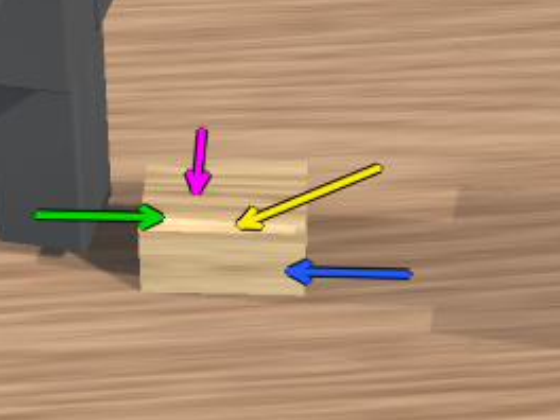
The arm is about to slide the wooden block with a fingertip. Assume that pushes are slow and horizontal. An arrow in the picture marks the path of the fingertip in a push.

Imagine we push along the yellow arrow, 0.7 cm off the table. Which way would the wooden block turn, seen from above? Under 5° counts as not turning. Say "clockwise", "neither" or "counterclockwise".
neither
